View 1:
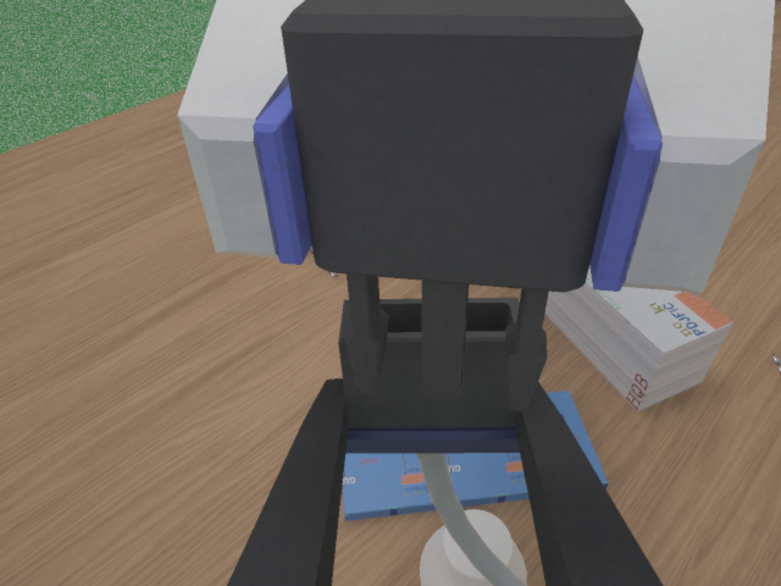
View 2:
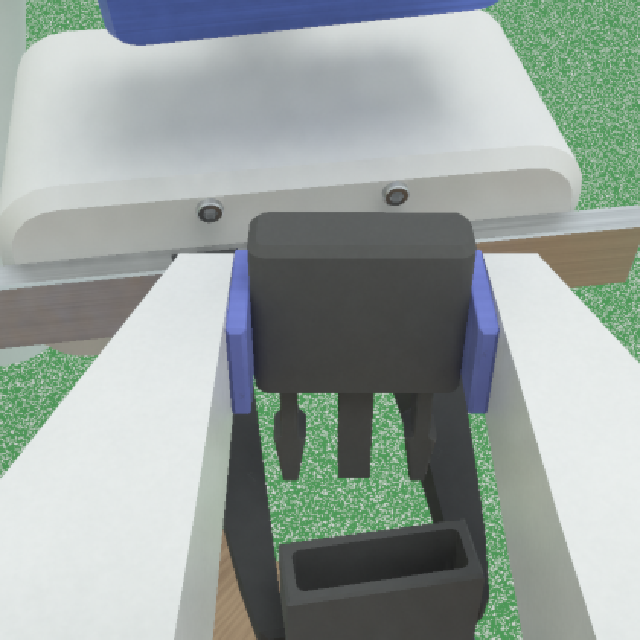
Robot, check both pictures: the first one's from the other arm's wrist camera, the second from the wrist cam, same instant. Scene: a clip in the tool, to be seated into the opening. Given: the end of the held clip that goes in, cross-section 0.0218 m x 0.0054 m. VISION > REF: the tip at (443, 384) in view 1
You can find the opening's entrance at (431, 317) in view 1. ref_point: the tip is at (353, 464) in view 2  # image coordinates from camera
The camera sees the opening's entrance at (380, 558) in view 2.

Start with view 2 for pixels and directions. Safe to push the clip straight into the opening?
Not yet. Turn the clip 9° counterclockwise, as seen from its rear end. Shift the clip 4 mm right and 13 mm toward the camera. Then slide it straight in.
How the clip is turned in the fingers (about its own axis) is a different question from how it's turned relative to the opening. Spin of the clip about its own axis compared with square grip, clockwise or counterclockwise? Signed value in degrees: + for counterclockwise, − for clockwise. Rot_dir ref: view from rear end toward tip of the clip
0
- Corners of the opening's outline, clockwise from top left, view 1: (353, 304), (509, 302), (515, 331), (349, 332)
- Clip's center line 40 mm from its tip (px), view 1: (456, 22)
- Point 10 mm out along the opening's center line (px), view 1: (432, 259)
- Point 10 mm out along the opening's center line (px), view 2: (383, 510)
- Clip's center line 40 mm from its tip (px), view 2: (361, 237)
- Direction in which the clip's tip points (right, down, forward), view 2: [0.00, 0.81, 0.59]
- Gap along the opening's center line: 2 mm
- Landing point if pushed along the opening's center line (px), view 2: (353, 473)
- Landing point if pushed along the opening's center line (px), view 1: (442, 394)
